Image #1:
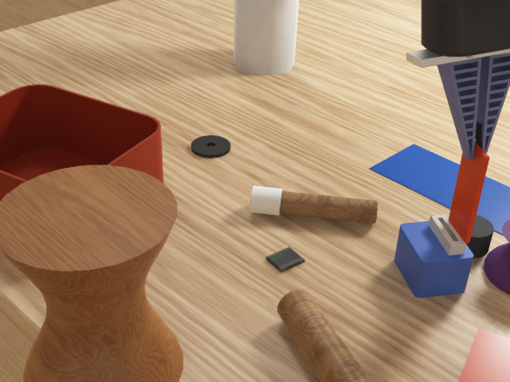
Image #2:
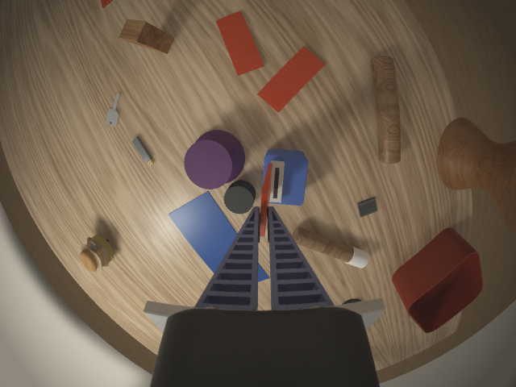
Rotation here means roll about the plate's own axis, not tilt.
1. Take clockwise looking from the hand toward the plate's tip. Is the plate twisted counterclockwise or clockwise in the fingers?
Clockwise

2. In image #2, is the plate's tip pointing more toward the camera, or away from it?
Away

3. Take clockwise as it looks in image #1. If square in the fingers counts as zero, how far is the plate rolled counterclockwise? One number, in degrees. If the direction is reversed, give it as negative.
-4

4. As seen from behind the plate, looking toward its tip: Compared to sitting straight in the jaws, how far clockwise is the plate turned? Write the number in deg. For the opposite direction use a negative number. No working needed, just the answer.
4
